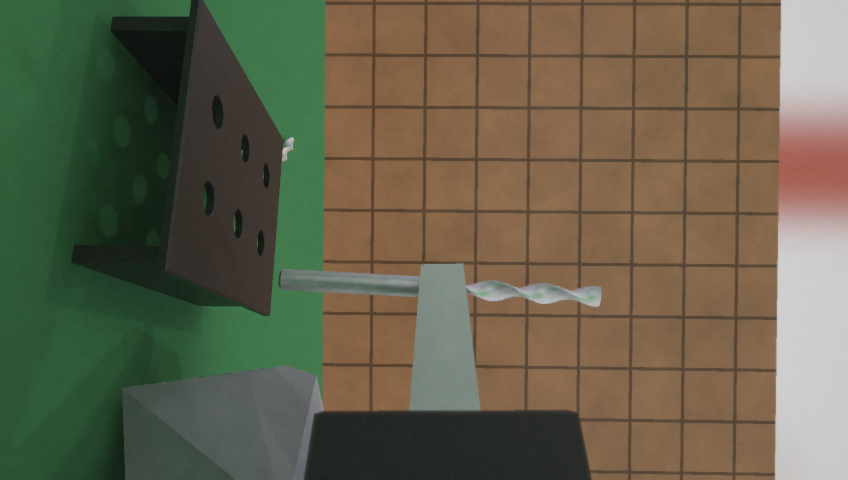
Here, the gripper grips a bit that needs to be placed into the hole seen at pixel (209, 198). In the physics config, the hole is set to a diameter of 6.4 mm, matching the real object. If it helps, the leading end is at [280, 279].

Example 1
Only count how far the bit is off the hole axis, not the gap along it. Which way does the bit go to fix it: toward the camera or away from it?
Toward the camera, 18 mm.

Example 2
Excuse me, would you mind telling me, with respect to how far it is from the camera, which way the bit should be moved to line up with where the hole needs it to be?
Nearer the camera

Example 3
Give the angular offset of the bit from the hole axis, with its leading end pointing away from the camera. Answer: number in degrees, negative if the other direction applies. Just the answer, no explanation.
-3

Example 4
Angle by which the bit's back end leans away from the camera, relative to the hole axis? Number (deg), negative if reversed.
3

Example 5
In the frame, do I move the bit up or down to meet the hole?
up

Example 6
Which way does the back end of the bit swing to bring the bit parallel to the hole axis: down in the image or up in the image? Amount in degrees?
3° up
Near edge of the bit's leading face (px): [278, 279]
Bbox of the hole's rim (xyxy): [202, 181, 215, 215]
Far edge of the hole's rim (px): [215, 199]
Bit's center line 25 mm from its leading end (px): [393, 285]
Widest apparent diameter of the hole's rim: 34 px
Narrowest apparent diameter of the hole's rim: 13 px
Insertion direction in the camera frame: [-1.00, -0.01, 0.02]
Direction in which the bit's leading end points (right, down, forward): [-1.00, -0.06, -0.04]
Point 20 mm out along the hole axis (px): [314, 199]
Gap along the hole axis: 0.9 cm
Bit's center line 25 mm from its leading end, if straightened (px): [393, 280]
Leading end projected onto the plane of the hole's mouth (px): [238, 278]
